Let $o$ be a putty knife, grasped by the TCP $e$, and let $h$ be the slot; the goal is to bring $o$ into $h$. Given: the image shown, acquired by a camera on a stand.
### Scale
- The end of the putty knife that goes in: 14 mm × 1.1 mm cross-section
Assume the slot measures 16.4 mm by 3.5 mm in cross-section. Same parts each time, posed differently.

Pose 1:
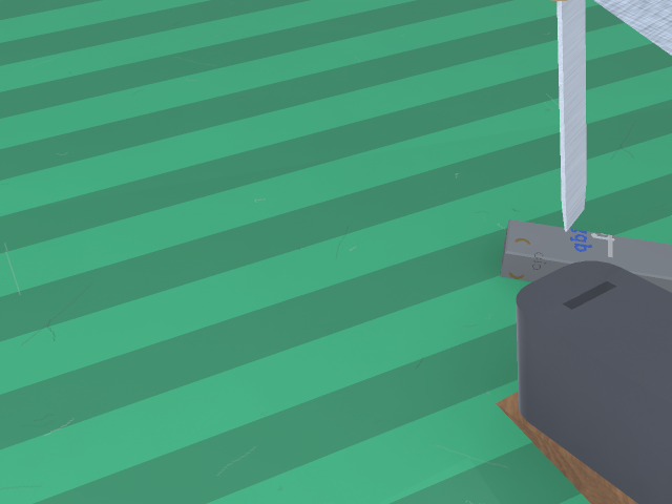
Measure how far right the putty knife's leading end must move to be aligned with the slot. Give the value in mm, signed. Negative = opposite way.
4.1
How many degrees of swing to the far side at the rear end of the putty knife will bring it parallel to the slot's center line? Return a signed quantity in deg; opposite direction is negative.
1
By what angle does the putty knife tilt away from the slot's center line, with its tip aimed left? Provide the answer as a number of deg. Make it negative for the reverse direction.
-1
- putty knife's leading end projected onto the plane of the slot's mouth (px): (573, 293)
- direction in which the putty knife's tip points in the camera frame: [0.15, 0.85, 0.51]

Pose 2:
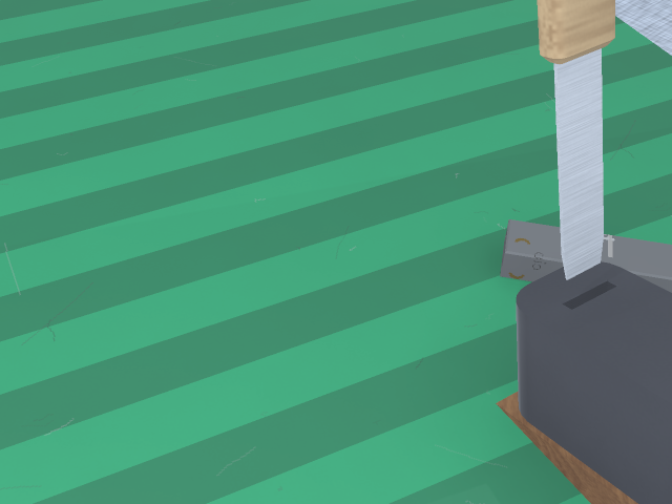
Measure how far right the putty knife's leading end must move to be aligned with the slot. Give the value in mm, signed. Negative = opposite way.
1.8
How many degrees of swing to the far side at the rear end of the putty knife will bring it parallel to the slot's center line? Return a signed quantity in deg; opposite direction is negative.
0
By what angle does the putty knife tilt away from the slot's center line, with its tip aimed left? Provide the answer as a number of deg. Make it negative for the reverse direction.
-2
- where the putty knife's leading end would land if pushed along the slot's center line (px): (582, 294)
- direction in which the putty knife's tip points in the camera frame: [0.15, 0.86, 0.49]

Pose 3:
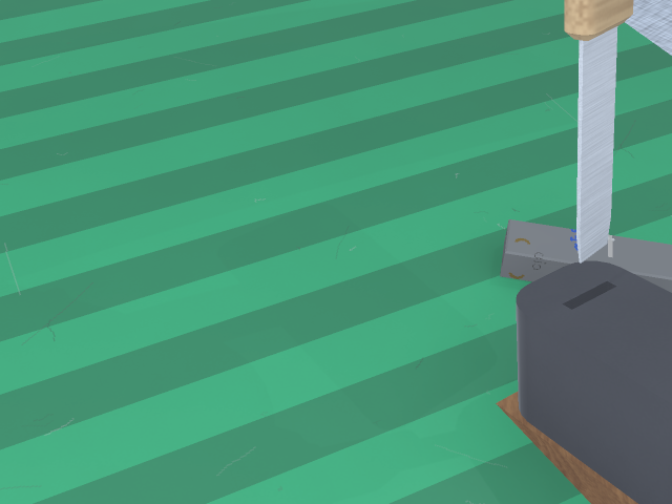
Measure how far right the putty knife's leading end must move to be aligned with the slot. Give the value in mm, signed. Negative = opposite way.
-0.6
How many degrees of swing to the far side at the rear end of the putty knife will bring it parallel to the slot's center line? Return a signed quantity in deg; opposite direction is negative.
0
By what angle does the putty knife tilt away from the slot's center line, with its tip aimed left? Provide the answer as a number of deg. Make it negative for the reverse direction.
0
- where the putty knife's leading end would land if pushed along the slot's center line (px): (592, 292)
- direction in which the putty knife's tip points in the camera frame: [0.12, 0.86, 0.50]

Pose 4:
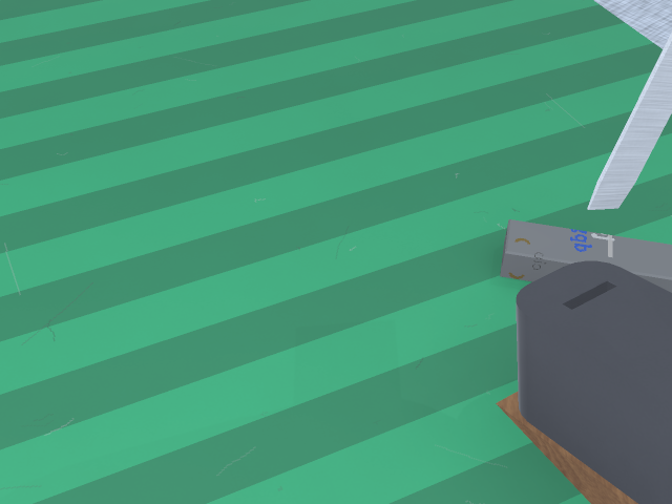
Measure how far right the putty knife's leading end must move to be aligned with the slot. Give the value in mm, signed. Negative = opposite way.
-2.7
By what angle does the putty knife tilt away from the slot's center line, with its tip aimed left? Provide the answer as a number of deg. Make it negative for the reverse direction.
23
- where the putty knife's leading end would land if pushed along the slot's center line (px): (600, 281)
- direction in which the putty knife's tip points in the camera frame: [-0.28, 0.82, 0.50]

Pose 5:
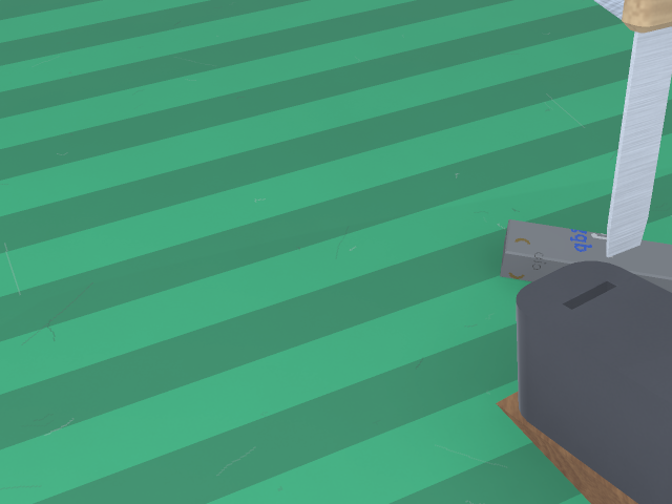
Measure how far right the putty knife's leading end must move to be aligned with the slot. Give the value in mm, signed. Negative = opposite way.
-8.1
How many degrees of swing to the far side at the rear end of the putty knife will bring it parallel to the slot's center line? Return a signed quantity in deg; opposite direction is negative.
-3
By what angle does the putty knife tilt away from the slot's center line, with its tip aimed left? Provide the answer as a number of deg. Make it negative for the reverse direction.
5
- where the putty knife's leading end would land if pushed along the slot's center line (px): (621, 287)
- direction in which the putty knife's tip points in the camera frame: [0.02, 0.87, 0.49]
